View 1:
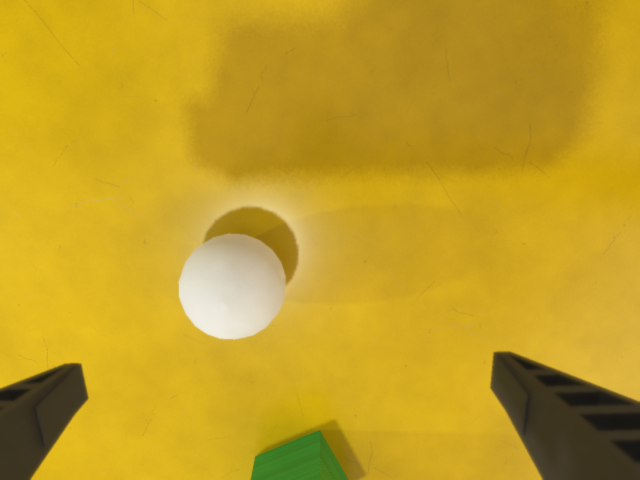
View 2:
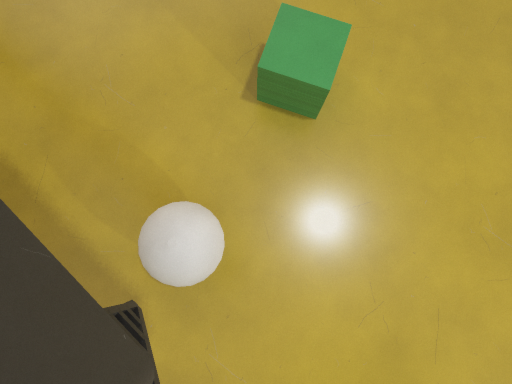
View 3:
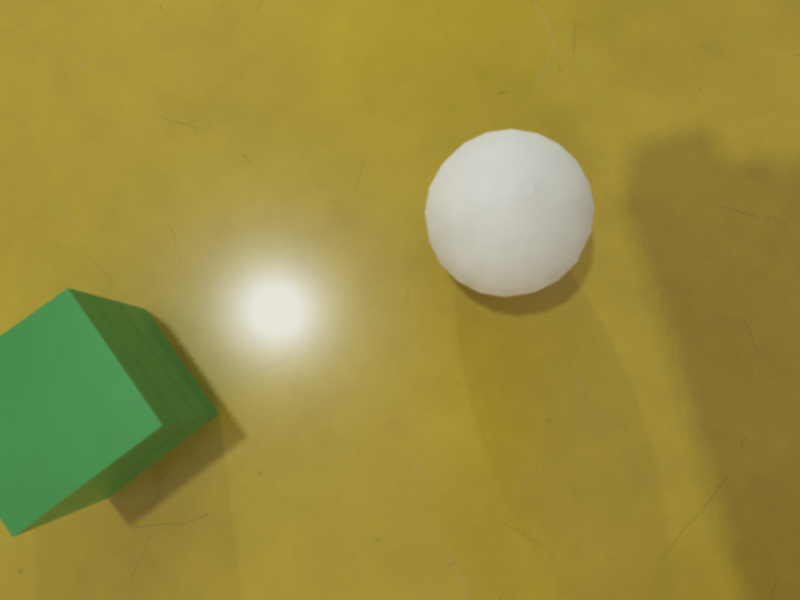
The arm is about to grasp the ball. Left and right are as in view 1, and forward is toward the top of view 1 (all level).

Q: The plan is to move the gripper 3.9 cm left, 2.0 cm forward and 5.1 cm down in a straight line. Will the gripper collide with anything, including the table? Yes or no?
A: No
